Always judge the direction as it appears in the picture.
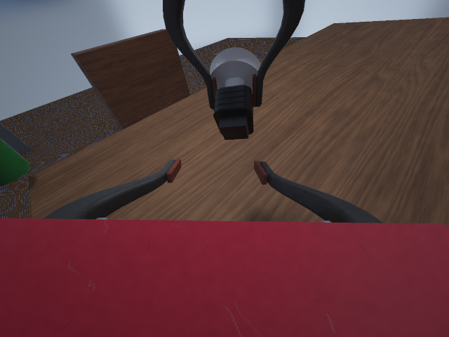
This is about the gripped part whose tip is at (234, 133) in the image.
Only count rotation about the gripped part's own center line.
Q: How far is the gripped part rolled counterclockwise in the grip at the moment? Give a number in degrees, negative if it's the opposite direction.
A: +5
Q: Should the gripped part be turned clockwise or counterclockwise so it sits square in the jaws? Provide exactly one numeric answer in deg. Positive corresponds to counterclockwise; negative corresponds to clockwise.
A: -5
